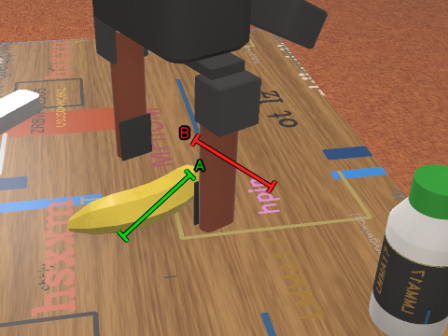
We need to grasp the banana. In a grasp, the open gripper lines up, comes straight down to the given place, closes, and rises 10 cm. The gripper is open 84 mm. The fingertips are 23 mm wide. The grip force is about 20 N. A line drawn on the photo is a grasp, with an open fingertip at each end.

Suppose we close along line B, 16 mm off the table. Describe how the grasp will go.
The fingers miss it, and close on air.
